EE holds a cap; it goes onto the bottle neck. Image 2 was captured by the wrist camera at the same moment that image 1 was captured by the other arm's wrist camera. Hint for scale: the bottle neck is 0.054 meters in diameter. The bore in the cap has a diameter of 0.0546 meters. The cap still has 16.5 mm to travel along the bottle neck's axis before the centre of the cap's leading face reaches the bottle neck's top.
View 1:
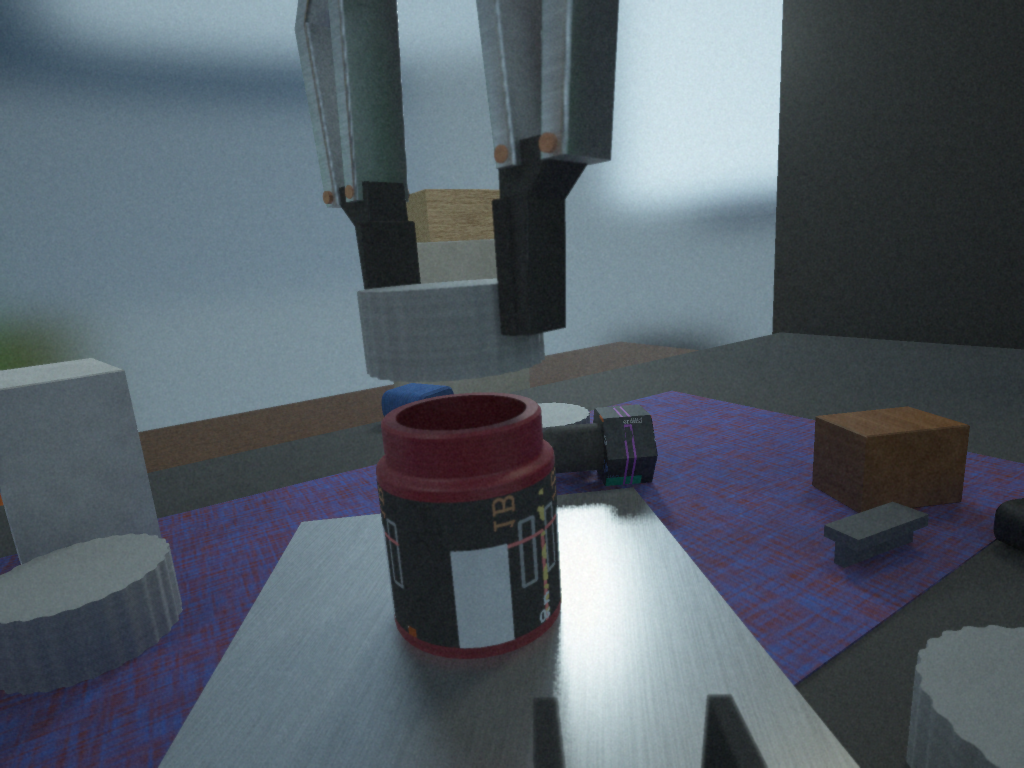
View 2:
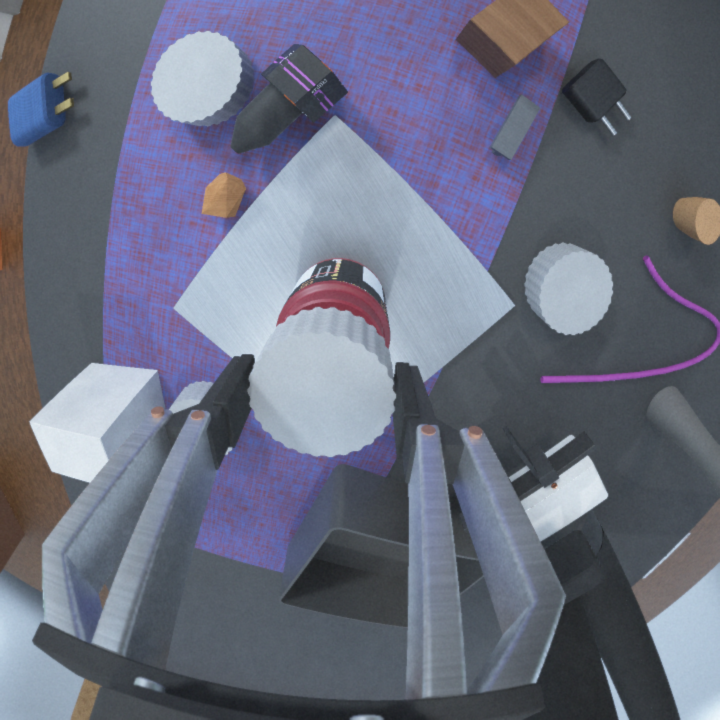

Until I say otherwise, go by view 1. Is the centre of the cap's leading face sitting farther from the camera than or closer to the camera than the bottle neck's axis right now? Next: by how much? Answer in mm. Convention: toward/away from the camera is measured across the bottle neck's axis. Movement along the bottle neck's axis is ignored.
0.0 mm

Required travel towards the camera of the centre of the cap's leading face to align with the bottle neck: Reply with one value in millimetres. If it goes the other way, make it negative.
0.0

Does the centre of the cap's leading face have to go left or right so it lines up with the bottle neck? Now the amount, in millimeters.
0.1 mm right
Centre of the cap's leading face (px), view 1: (457, 362)
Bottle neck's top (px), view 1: (461, 410)
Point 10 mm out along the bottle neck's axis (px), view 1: (458, 381)
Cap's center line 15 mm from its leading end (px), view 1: (452, 317)
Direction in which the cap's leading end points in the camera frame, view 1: [0.07, 0.97, 0.21]
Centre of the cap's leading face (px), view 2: (326, 368)
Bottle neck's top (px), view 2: (329, 352)
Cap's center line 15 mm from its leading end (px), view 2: (323, 386)
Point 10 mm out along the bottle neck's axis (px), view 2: (327, 361)
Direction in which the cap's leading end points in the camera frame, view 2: [0.02, -0.46, 0.89]
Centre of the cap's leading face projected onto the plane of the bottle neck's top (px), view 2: (329, 352)
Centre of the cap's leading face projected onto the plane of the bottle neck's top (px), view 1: (461, 410)
